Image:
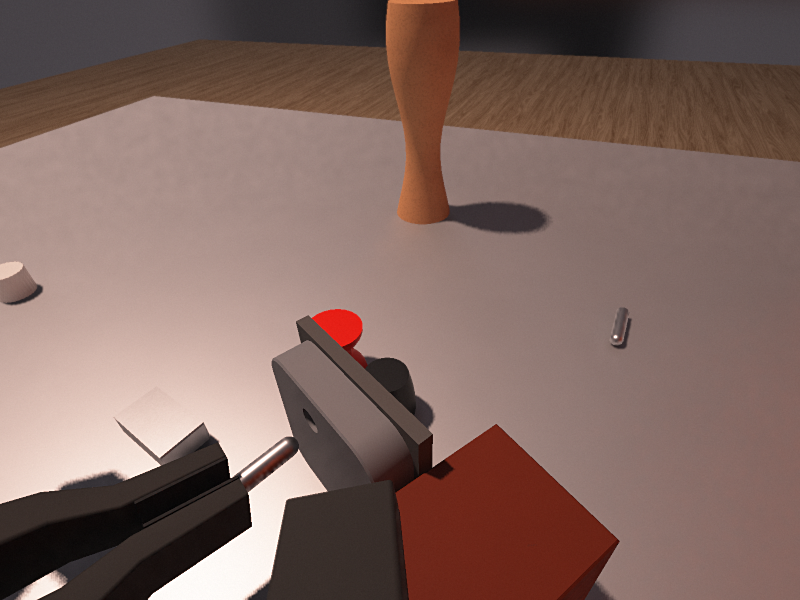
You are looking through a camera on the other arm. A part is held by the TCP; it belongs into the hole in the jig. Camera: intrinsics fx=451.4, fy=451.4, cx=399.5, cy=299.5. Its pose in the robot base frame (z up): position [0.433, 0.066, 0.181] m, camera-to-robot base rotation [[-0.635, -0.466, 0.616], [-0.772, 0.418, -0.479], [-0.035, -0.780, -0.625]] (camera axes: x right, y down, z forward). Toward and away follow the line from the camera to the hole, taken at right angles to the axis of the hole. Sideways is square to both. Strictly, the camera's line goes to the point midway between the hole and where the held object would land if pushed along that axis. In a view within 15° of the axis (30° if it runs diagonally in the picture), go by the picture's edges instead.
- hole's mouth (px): [310, 420]
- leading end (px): [296, 440]
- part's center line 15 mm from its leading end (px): [258, 470]
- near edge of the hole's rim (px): [312, 419]
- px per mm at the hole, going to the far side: 0.6
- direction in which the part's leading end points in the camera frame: [0.73, -0.51, 0.45]
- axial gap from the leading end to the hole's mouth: 6.3 mm
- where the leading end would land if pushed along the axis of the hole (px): [312, 430]
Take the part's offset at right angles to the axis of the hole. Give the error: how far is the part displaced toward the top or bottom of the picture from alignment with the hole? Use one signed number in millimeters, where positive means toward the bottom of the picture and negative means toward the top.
+3.1 mm
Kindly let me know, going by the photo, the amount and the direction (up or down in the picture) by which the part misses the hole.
Down, 3.1 mm
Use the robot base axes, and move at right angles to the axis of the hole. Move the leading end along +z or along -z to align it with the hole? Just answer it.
+z
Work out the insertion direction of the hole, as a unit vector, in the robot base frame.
[0.00, -1.00, 0.00]
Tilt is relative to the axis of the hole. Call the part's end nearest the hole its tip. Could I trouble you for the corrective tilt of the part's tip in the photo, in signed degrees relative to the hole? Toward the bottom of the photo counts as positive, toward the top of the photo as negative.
+6°
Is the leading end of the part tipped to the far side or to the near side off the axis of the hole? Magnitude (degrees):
2° to the near side
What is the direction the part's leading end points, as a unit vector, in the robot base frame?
[0.05, -0.99, 0.09]
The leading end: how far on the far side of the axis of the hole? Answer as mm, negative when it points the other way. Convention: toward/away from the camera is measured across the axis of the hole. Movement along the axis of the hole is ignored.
+3.8
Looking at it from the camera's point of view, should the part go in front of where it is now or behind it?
front
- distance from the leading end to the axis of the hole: 4.9 mm
